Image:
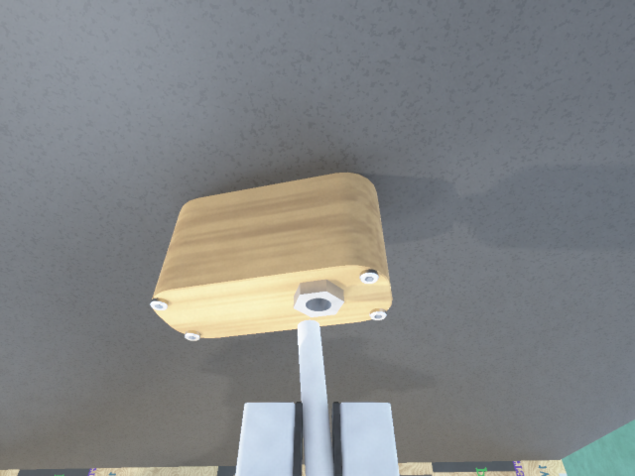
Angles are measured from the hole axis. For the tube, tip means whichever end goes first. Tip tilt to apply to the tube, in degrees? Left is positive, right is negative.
-5°
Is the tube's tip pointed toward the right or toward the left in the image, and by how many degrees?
Toward the left, 5°
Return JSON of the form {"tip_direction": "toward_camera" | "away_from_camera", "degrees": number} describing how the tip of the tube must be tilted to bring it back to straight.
{"tip_direction": "toward_camera", "degrees": 7}
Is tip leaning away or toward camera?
away
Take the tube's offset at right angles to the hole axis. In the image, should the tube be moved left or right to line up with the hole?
Right
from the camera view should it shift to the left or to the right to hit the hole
to the right
